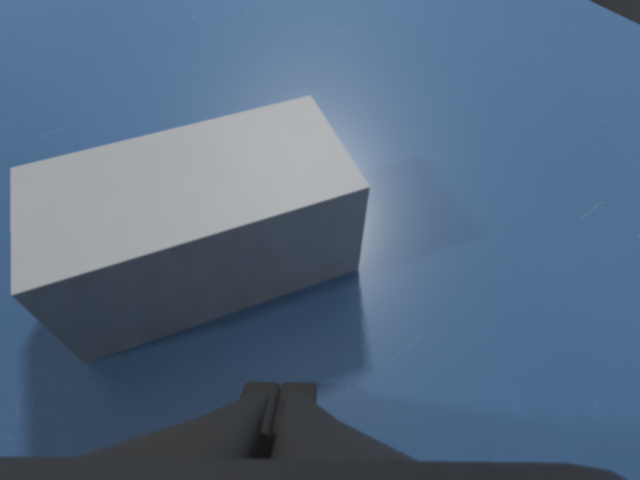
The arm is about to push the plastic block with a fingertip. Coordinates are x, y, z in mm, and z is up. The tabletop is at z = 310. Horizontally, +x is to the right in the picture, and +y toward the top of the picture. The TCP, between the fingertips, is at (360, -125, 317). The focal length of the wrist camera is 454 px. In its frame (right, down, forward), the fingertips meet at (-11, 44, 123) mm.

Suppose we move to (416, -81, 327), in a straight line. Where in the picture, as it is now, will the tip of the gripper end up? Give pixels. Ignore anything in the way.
(466, 249)

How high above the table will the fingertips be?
17 mm

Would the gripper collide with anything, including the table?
No

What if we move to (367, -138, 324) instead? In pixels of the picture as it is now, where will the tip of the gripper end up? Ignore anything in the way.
(306, 449)
